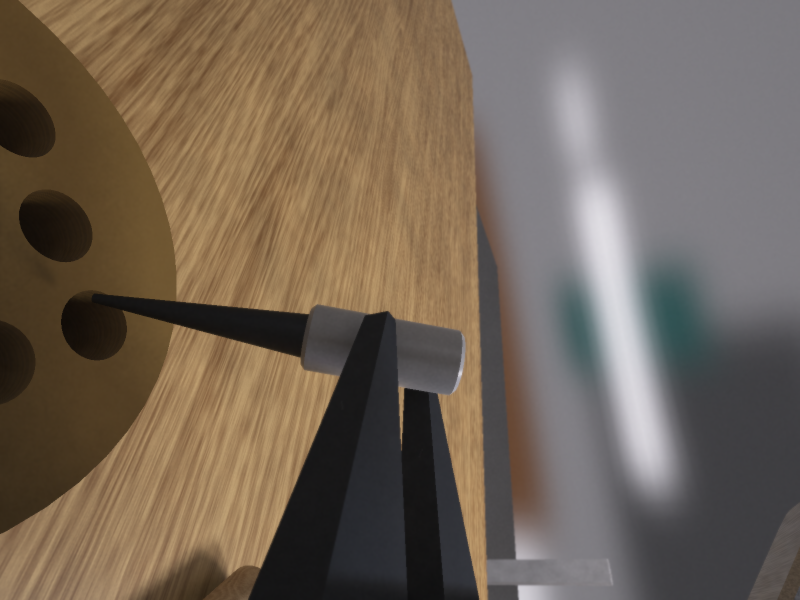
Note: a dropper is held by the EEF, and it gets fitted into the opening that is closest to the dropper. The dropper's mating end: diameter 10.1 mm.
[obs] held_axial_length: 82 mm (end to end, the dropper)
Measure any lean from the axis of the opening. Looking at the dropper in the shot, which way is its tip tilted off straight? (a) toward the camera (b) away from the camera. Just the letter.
a

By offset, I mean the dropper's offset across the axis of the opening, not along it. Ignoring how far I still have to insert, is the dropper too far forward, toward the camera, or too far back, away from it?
It's too far forward.

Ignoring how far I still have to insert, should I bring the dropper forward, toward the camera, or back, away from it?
I should bring it back.

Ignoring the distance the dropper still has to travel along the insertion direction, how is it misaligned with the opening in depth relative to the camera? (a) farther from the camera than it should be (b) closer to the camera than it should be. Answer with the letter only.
b

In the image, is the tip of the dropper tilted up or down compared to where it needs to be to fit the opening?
up

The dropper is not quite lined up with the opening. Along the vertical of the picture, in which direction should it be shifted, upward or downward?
Downward
